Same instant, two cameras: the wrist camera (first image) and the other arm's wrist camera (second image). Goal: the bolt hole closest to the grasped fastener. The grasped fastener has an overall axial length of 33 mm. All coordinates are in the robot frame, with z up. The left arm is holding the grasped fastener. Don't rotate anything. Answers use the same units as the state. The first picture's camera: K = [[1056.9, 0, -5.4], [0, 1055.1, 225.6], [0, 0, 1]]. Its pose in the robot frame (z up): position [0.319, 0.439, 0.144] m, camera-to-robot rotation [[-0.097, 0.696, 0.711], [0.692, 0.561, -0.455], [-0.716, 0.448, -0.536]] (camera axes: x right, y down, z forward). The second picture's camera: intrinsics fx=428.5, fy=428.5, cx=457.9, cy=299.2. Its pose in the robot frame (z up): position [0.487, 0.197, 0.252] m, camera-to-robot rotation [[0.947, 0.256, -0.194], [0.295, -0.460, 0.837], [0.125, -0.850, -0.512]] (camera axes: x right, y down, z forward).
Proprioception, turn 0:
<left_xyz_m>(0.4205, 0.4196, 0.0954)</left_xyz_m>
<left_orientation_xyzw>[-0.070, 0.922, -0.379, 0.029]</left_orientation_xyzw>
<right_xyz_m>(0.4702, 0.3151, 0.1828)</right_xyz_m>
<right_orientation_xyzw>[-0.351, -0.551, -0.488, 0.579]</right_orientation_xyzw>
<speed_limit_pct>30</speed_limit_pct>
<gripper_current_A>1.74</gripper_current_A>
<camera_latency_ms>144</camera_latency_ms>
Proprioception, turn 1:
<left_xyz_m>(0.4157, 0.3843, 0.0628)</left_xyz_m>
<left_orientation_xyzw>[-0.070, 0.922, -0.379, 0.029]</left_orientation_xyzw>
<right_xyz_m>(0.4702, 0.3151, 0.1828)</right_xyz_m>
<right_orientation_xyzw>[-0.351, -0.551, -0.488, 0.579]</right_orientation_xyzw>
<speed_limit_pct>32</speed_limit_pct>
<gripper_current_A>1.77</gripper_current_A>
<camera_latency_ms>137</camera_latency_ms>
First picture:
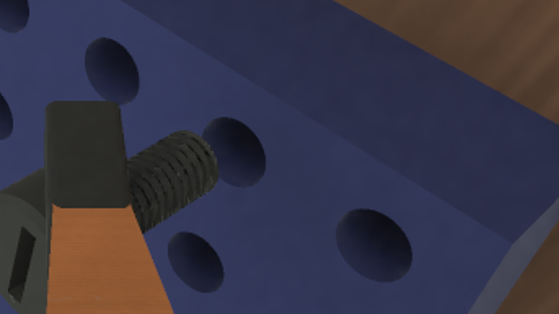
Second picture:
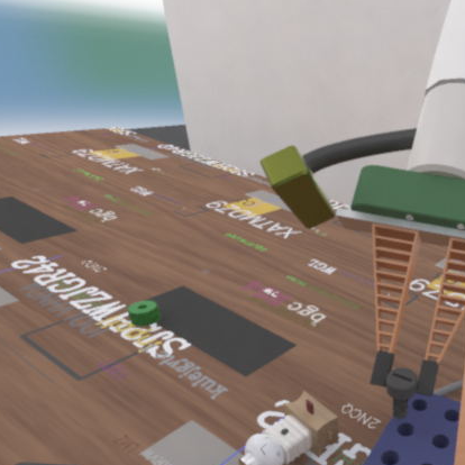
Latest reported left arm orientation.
[-0.070, 0.922, -0.379, 0.029]
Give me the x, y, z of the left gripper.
(0.4157, 0.3843, 0.0628)
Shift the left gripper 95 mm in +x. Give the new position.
(0.5107, 0.3843, 0.0628)
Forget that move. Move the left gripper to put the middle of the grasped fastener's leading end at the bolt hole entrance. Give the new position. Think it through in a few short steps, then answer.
Now at (0.4157, 0.3843, 0.0628)
Move by (0.0052, -0.0002, -0.0120)
x: 0.4157 + 0.0052 = 0.4209
y: 0.3843 - 0.0002 = 0.3841
z: 0.0628 - 0.0120 = 0.0508
Answer: (0.4209, 0.3841, 0.0508)
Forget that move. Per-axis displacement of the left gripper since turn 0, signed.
(-0.0048, -0.0353, -0.0326)
